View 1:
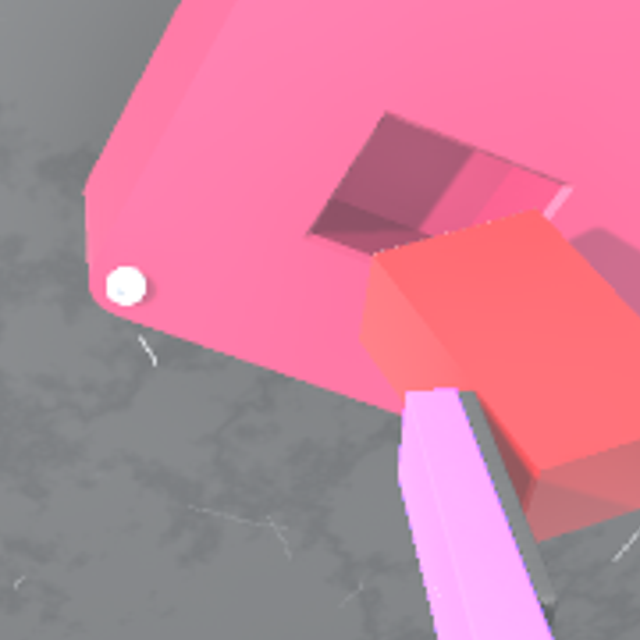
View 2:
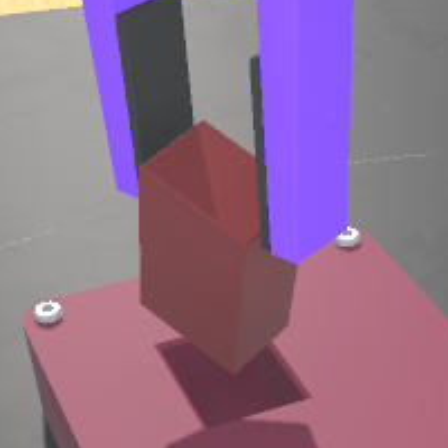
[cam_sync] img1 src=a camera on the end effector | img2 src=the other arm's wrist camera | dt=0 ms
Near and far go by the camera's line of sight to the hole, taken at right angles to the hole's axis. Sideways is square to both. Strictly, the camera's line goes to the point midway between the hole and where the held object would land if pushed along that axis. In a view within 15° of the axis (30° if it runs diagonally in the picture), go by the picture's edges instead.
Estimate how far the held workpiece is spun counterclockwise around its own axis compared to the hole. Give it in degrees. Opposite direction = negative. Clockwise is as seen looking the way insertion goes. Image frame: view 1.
27.8
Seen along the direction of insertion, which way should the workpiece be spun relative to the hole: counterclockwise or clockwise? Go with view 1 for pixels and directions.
It should be spun clockwise.
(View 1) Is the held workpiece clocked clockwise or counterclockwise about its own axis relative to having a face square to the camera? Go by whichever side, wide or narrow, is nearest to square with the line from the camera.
clockwise
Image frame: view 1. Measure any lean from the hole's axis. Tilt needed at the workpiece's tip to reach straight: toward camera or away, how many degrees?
Away, 15.7°
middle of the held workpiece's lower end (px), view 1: (444, 273)
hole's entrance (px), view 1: (436, 213)
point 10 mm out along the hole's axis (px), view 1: (455, 256)
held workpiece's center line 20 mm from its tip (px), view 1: (536, 385)
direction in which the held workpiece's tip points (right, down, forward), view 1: [-0.30, -0.65, 0.70]
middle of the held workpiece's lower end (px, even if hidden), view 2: (214, 316)
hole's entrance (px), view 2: (230, 370)
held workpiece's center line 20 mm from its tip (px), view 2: (219, 242)
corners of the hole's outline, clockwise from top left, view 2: (159, 345), (252, 321), (306, 396), (206, 425)
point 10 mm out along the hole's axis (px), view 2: (226, 325)
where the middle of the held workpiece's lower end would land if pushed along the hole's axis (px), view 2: (219, 369)
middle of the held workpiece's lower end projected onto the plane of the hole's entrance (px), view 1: (422, 221)
